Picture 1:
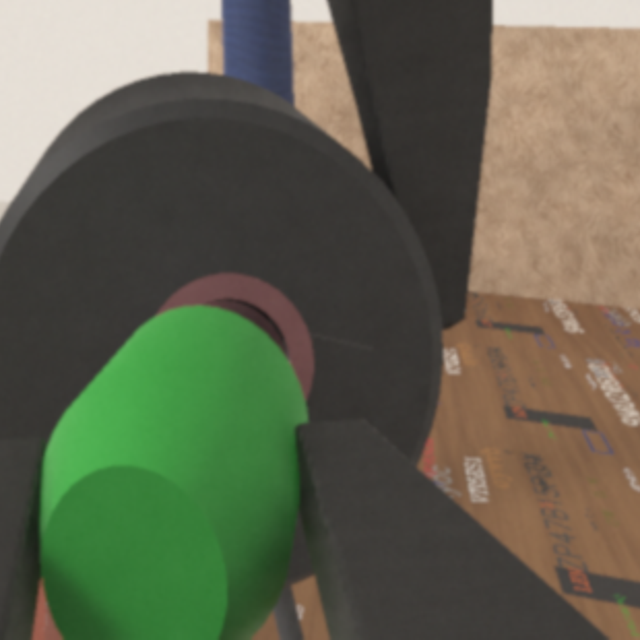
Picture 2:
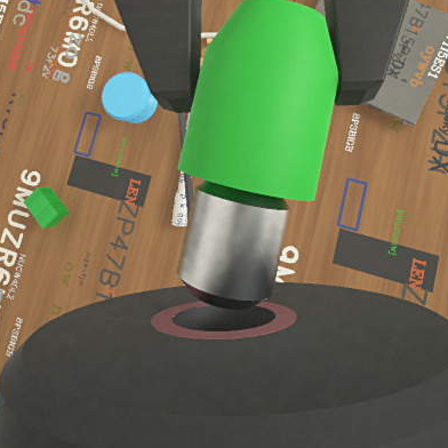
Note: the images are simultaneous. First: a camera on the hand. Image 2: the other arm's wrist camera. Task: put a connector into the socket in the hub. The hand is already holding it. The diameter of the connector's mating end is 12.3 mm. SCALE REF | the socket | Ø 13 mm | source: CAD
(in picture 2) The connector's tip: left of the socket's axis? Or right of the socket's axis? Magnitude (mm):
0.2 mm left
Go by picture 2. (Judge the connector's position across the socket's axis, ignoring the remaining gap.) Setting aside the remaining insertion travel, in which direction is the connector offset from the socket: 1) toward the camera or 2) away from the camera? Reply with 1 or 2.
1
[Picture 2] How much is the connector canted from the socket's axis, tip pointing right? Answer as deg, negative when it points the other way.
-14
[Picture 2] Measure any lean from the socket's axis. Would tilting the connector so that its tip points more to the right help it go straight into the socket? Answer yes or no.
yes
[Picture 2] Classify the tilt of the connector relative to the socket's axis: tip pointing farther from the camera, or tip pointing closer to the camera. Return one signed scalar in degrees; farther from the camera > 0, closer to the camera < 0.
+8
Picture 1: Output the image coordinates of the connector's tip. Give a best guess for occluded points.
x=231, y=360
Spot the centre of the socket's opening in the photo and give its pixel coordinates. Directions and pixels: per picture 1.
x=228, y=362
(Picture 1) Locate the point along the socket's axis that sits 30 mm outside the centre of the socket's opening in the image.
x=271, y=566
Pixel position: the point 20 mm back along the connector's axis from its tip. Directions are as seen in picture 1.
x=190, y=448
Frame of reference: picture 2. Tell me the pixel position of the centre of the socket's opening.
x=224, y=316
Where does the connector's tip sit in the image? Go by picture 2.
x=221, y=294
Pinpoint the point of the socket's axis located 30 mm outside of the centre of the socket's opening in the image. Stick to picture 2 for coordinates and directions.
x=219, y=85
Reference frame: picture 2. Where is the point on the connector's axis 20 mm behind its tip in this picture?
x=255, y=136
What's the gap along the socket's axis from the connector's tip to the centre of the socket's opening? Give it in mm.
2.9 mm
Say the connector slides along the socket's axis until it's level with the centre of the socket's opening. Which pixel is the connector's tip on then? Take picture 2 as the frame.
x=222, y=319
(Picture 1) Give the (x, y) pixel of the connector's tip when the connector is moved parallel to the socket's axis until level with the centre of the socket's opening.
x=228, y=347
